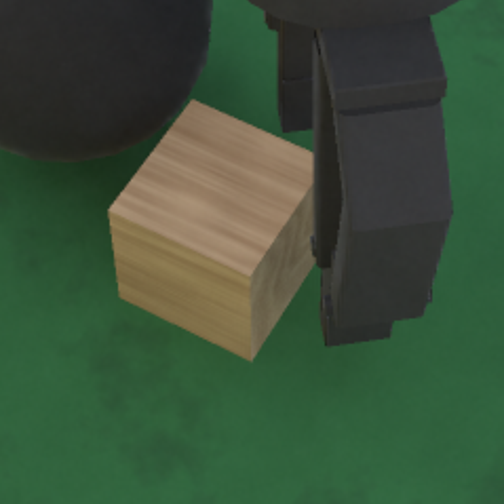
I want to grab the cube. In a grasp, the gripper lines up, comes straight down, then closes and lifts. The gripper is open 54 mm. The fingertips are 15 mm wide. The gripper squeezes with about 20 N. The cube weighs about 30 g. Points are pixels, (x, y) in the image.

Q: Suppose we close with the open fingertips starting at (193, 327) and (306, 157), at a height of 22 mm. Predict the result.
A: It's held firmly, and lifts cleanly.
